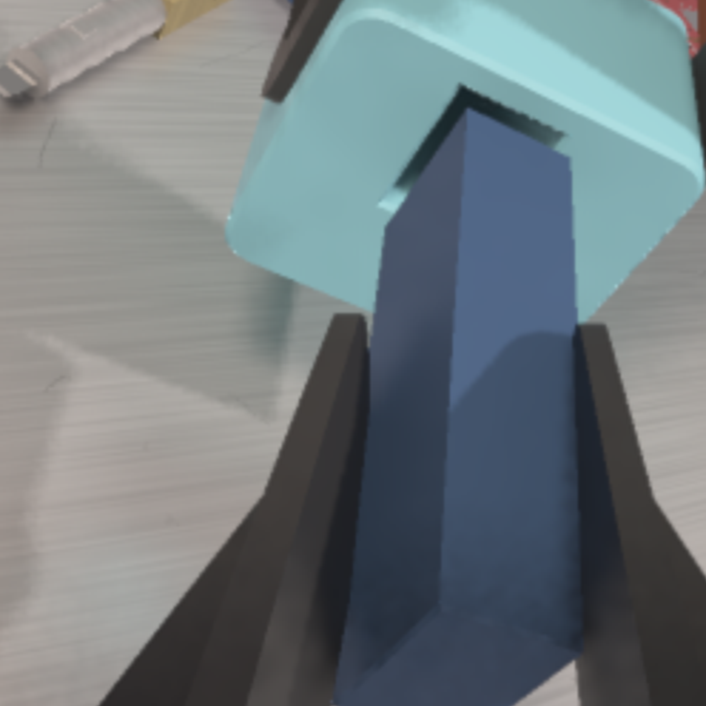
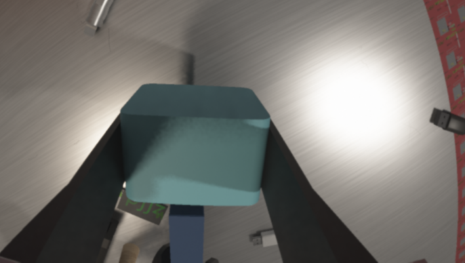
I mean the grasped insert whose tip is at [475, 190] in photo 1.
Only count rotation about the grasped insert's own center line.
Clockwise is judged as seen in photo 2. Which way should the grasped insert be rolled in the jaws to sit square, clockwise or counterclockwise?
clockwise
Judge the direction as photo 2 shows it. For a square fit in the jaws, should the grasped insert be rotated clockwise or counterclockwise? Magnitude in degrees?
28° clockwise
